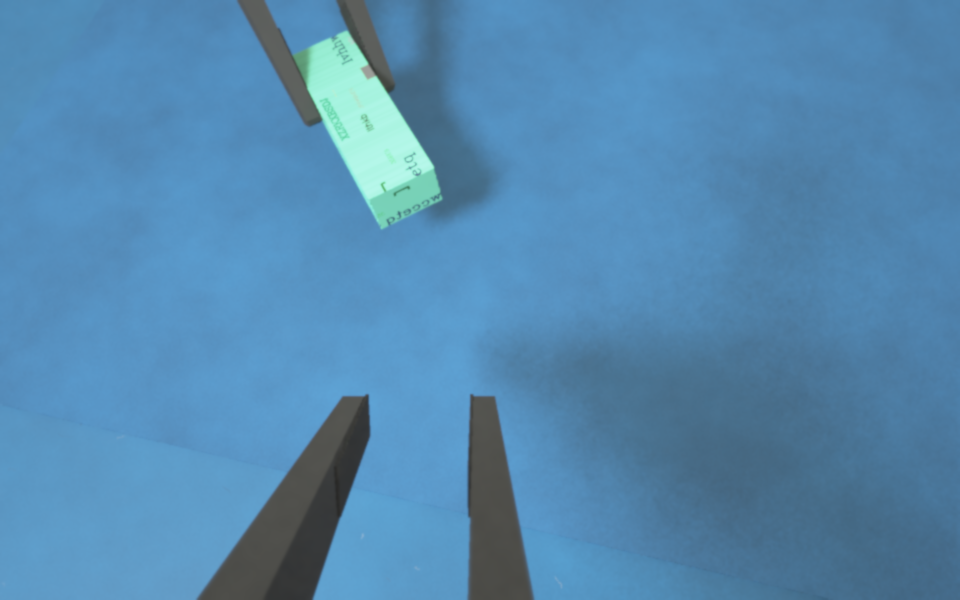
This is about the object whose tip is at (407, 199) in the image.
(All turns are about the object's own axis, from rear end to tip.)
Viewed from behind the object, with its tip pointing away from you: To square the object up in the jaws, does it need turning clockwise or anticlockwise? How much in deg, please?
5° anticlockwise
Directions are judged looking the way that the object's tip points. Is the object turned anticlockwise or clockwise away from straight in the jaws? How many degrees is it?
5° clockwise
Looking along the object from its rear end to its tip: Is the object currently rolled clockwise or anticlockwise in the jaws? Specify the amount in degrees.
5° clockwise
